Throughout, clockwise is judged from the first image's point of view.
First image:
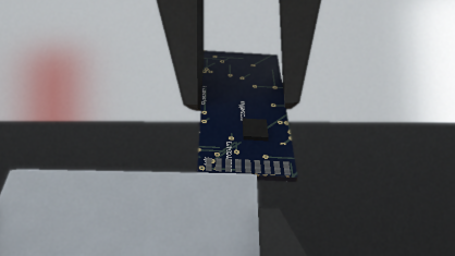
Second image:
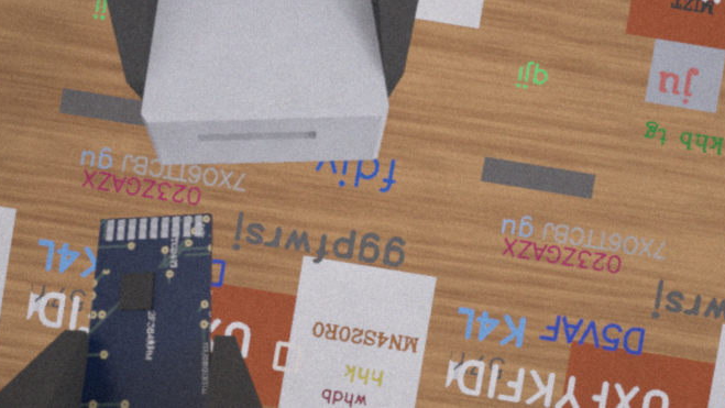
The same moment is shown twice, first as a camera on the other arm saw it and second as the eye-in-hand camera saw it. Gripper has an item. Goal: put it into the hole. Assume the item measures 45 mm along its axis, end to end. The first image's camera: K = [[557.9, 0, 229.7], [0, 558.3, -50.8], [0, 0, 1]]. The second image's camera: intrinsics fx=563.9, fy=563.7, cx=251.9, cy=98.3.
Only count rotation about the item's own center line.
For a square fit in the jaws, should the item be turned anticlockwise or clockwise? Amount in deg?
Anticlockwise, 8°

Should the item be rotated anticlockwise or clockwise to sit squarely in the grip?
Anticlockwise
